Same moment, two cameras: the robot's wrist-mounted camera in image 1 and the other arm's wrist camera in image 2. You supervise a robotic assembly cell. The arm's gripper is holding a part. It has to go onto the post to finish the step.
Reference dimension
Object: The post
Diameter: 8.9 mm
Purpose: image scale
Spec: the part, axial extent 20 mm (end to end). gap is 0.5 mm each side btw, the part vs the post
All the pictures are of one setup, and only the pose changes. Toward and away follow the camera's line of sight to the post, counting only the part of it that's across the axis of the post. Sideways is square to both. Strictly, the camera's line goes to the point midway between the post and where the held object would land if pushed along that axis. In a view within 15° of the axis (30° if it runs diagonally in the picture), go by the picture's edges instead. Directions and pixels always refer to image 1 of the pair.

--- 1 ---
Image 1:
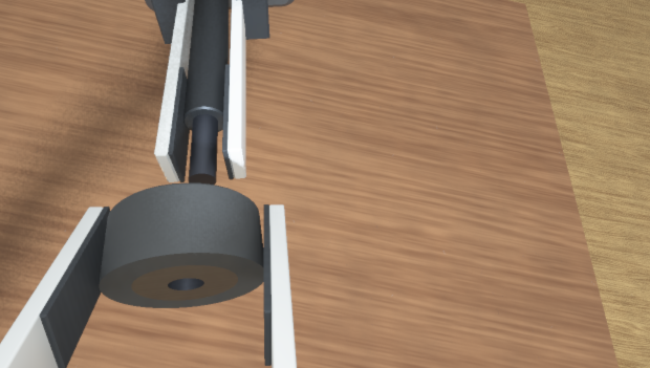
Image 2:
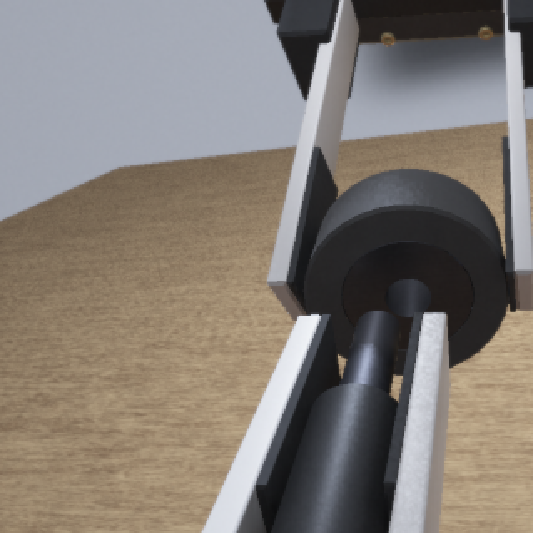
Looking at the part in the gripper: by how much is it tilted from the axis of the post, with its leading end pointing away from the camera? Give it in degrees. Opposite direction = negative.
1
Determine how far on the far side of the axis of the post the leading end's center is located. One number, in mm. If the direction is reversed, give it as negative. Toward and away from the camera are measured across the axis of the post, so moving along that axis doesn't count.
2.3
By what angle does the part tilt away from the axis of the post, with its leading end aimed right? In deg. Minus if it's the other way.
-4

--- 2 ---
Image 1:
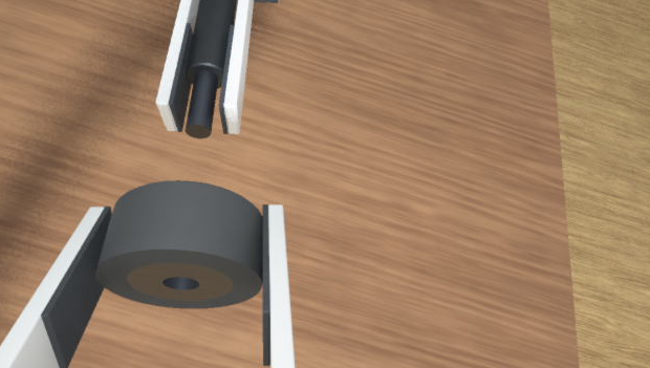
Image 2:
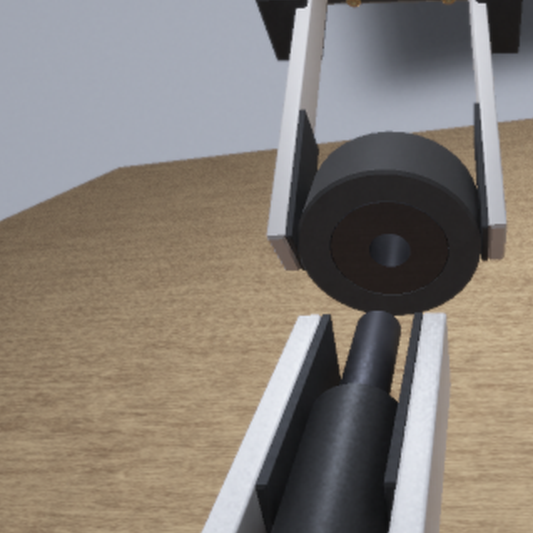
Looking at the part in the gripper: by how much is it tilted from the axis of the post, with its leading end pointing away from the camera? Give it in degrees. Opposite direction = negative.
8
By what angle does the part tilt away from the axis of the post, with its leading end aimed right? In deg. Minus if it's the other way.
0

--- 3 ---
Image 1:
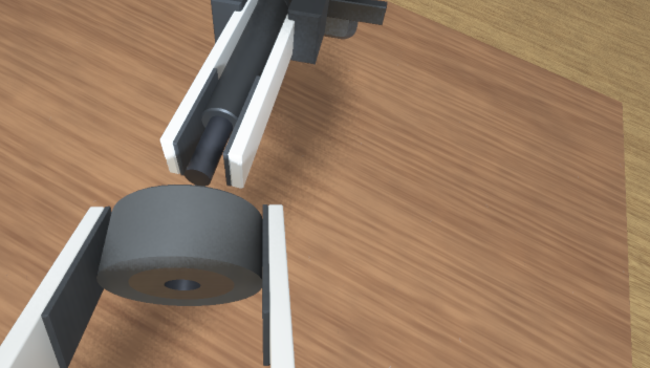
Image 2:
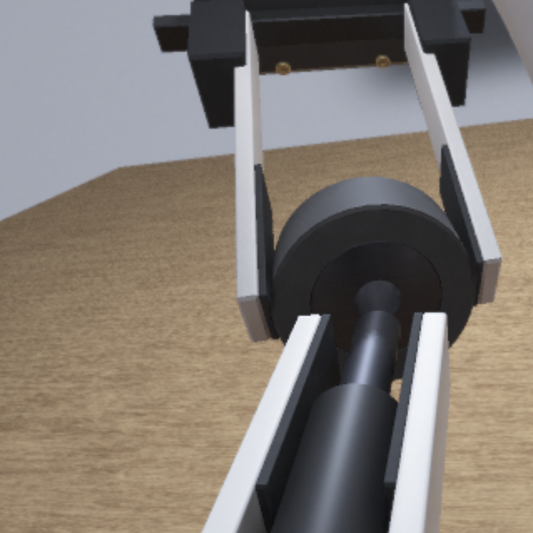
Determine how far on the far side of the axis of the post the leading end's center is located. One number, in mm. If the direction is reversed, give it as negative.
1.5
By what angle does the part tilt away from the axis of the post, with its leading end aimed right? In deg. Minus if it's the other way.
-15

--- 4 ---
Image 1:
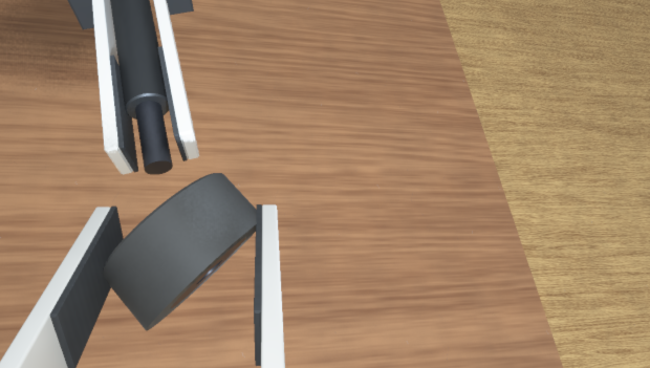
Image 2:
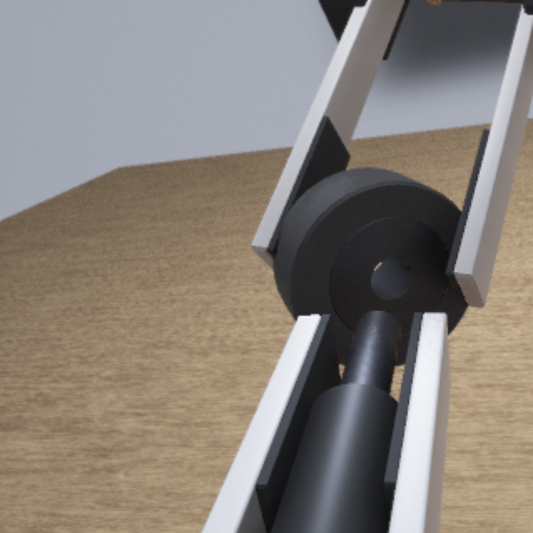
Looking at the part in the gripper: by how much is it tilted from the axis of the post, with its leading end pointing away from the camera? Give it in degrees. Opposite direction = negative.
-8
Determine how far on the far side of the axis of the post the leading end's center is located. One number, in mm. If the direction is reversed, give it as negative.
0.2
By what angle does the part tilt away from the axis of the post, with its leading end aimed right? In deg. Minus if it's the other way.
-29

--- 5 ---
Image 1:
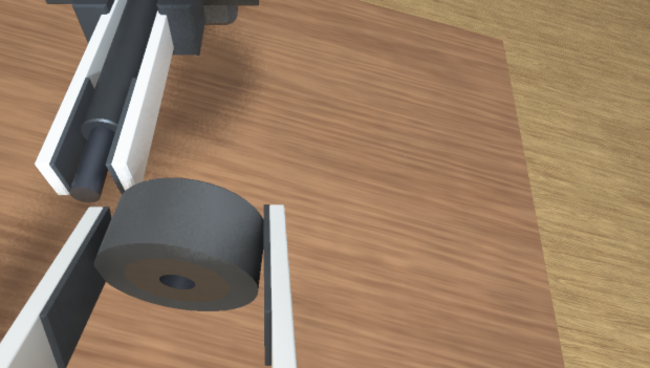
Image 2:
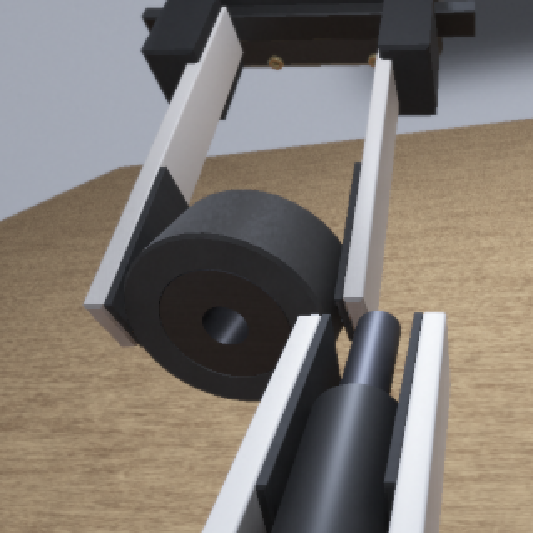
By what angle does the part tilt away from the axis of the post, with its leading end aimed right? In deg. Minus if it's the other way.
7
